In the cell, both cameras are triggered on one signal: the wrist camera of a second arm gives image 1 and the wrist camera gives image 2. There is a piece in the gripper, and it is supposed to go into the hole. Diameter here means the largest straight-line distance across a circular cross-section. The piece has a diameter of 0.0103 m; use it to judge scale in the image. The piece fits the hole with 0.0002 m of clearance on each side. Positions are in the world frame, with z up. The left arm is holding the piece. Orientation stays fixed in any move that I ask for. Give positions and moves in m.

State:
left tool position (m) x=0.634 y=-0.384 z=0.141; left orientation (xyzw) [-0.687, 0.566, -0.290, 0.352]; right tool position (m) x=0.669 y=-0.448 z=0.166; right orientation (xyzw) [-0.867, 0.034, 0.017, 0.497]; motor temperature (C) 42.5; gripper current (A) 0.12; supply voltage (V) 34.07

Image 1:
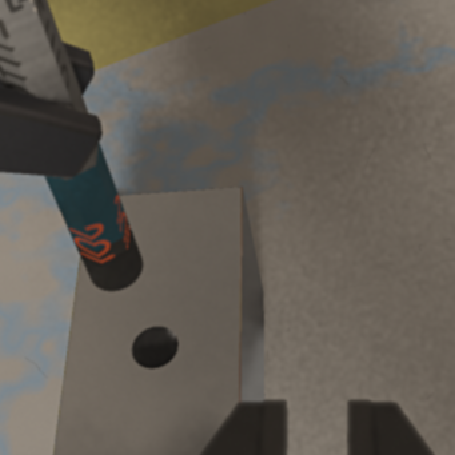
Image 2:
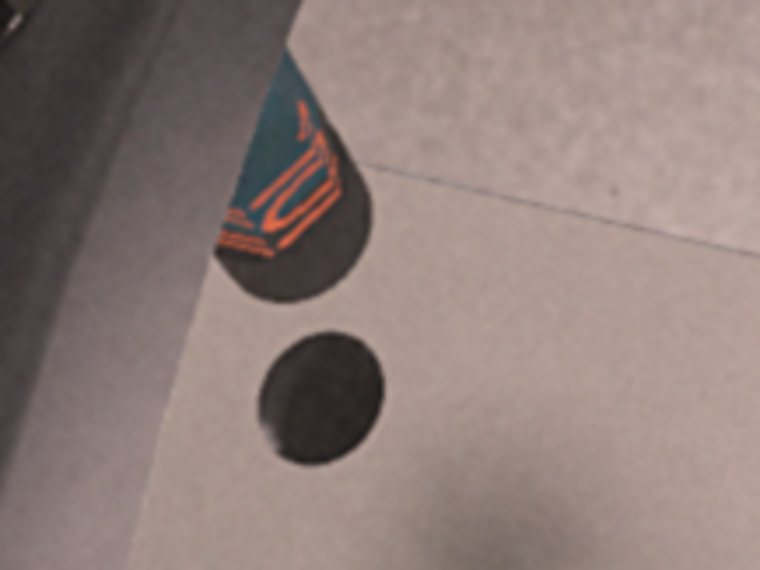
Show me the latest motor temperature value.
42.5 C

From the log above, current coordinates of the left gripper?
x=0.634 y=-0.384 z=0.141
